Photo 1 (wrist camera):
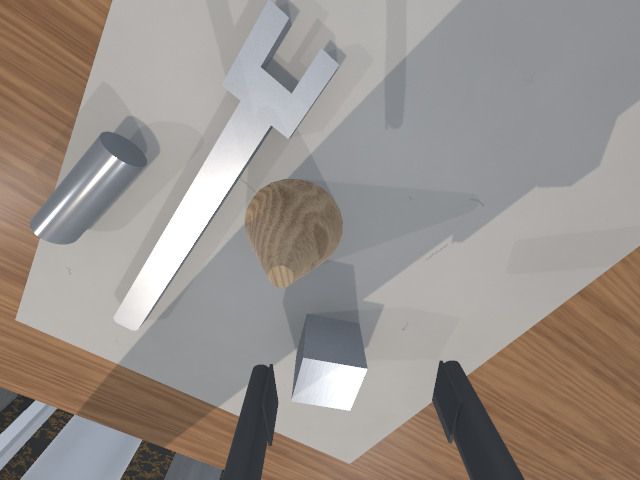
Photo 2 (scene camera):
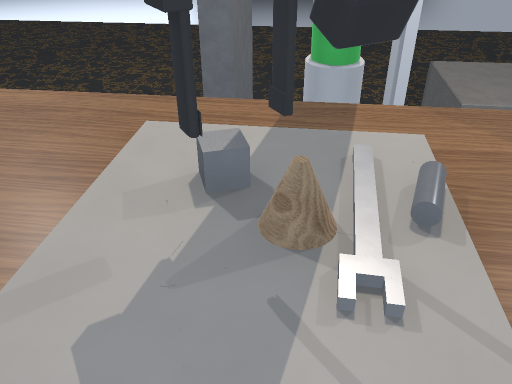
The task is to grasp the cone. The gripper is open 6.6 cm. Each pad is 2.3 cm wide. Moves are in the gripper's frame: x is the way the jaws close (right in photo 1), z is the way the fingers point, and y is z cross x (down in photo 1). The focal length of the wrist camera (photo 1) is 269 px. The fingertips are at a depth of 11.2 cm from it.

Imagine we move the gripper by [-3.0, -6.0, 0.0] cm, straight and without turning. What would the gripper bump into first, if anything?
Nothing

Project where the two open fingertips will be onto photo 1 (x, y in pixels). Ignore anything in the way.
[164, 259] and [365, 253]
